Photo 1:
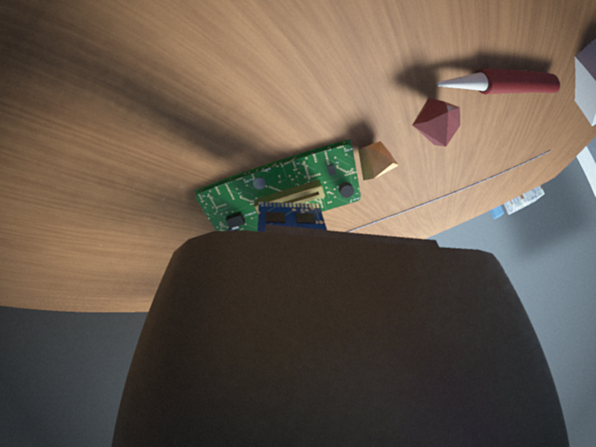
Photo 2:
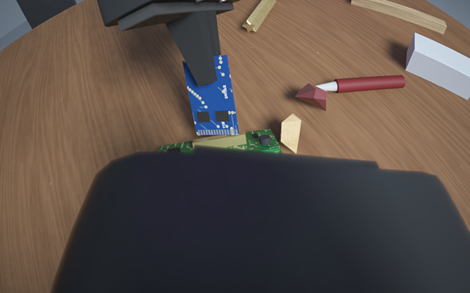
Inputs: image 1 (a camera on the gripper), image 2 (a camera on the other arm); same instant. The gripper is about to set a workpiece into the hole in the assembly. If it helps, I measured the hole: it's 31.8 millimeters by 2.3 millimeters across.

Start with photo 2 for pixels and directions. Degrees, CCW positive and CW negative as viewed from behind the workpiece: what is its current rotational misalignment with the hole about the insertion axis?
-23°
